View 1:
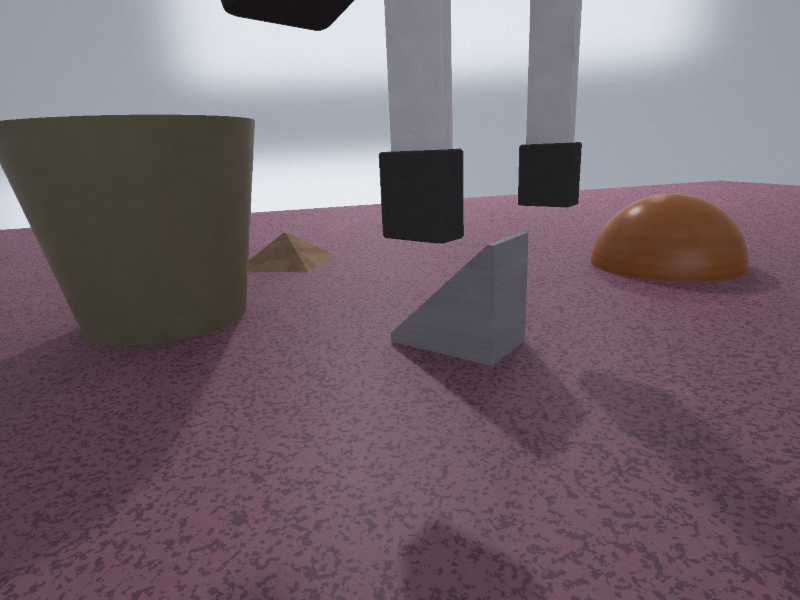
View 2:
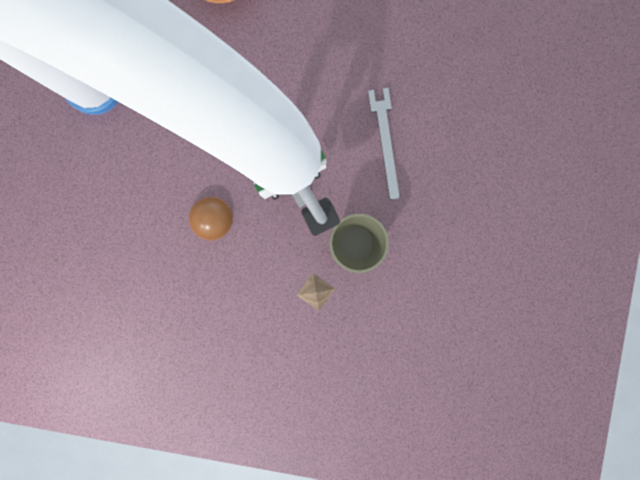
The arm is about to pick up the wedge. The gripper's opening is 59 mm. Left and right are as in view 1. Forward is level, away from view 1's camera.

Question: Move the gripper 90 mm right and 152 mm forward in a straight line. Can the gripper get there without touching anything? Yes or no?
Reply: Yes
